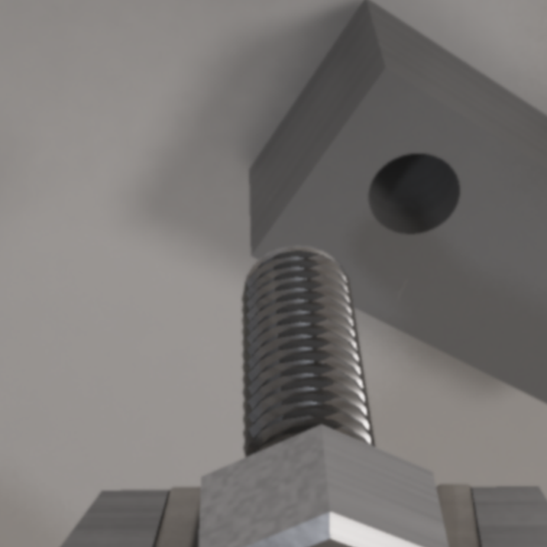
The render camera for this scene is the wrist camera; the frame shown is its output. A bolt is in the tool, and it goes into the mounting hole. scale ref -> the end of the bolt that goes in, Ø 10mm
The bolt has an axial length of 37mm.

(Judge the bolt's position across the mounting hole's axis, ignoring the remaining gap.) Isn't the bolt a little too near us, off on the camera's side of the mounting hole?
Yes

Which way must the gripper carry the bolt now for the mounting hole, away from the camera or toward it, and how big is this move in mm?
Away from the camera, 10 mm.

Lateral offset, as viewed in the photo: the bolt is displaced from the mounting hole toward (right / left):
Left
